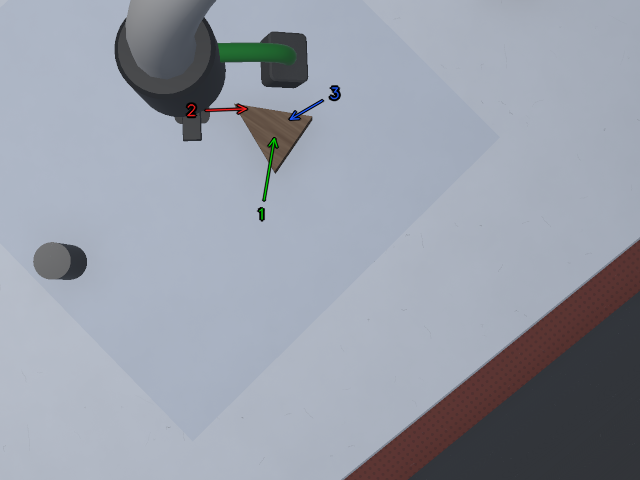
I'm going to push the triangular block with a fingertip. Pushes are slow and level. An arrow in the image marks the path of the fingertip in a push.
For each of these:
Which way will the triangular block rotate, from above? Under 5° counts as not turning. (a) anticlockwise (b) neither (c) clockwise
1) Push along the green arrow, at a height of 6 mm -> a
